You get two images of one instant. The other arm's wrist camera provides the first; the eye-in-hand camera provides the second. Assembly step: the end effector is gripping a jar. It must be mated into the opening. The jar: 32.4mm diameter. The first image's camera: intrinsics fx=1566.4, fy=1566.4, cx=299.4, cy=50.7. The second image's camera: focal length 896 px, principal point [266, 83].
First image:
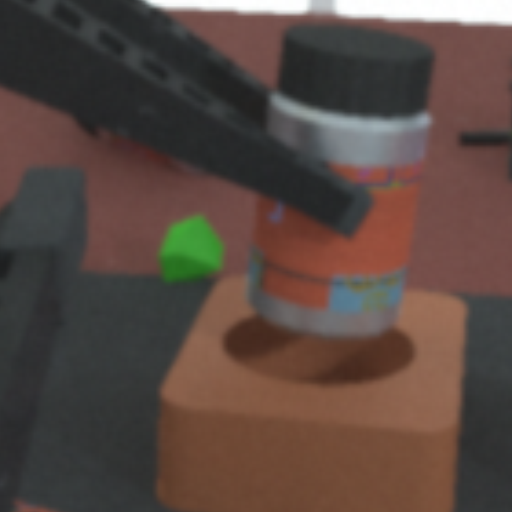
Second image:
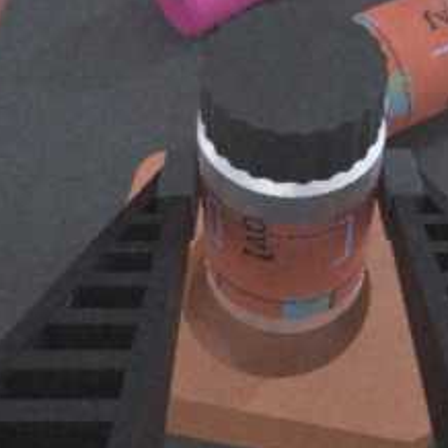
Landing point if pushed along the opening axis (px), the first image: [319, 348]
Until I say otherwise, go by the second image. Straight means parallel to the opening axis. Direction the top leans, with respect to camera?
Away from the camera.
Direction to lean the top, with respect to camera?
Toward the camera.
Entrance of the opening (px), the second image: [275, 285]
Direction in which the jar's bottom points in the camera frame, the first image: [-0.13, 0.97, 0.21]
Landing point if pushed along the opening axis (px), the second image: [284, 285]
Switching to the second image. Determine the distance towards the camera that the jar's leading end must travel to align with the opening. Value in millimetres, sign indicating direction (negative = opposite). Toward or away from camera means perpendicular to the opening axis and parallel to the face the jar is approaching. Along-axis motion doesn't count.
0.0
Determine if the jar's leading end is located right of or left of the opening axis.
Right
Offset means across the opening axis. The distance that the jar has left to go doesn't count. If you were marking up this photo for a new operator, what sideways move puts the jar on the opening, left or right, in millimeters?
Left, 2.0 mm
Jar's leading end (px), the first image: [320, 312]
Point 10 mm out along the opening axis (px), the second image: [275, 261]
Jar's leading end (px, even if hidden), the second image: [284, 267]
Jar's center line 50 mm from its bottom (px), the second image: [292, 99]
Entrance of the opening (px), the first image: [318, 344]
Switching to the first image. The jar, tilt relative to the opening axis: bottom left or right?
Left
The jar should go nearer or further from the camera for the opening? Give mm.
Further, 2.0 mm.
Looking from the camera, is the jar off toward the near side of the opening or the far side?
Near side
